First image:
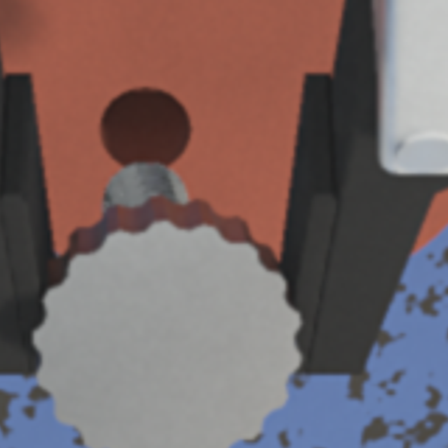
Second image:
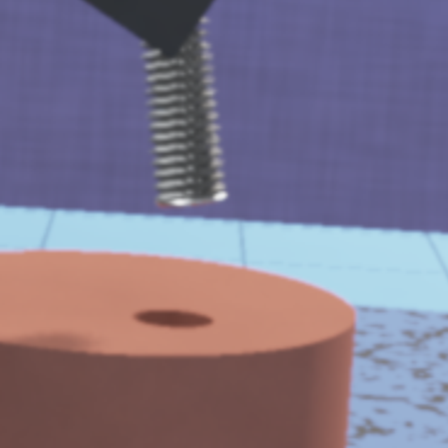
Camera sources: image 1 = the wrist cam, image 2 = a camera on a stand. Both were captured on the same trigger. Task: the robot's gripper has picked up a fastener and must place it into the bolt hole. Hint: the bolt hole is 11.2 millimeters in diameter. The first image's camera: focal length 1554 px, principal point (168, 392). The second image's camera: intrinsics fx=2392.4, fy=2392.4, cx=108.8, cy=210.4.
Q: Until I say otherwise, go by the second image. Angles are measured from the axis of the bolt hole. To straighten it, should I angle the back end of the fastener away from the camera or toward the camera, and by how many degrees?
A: Toward the camera, 3 degrees
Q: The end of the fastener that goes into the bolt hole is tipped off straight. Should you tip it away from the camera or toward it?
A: away
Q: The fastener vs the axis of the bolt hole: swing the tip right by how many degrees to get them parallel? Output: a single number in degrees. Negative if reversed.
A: -9
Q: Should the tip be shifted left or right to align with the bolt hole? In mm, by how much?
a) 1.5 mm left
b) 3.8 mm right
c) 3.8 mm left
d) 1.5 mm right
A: a
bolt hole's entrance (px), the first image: (145, 130)
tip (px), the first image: (144, 202)
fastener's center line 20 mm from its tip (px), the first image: (154, 263)
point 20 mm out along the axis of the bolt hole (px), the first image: (145, 206)
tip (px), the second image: (191, 201)
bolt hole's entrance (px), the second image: (172, 318)
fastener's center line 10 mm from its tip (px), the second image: (183, 128)
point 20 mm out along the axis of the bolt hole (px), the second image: (181, 173)
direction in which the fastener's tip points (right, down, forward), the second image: [0.10, 0.99, 0.12]
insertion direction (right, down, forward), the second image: [-0.06, 0.98, 0.17]
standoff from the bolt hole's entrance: 16.2 mm
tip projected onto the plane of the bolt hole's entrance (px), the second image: (183, 319)
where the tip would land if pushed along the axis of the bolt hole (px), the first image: (145, 141)
